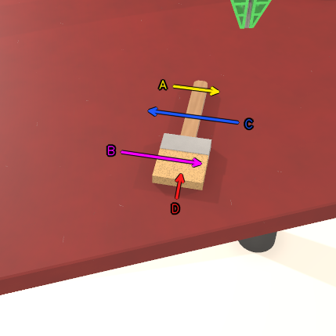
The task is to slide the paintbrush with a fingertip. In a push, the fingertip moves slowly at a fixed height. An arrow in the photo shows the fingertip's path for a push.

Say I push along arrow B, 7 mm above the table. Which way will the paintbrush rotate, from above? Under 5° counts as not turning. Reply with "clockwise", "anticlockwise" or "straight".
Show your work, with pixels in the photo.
The push goes from (121, 152) to (199, 163).
In the photo, it goes mostly right.
The center of mass is at (187, 141).
The push's line passes below the center of mass.
Pushing right, below the center of mass, turns it counterclockwise.
Answer: anticlockwise
